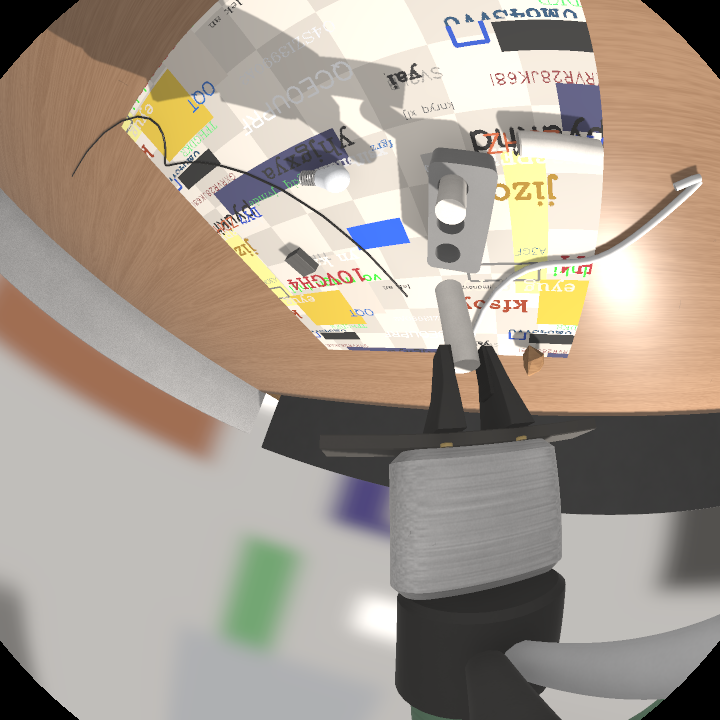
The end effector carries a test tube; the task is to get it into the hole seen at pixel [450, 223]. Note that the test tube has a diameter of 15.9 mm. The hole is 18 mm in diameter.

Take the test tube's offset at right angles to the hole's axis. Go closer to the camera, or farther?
Closer.
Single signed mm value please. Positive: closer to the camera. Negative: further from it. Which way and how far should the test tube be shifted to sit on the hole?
15.1
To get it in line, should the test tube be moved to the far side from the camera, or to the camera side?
To the camera side, 15.1 mm.
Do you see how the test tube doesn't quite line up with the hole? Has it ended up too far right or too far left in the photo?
It's ended up too far right.
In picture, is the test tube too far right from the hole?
Yes
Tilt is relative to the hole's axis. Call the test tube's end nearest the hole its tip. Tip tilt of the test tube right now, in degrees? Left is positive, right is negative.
+16°
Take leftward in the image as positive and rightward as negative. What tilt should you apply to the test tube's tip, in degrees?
-16°
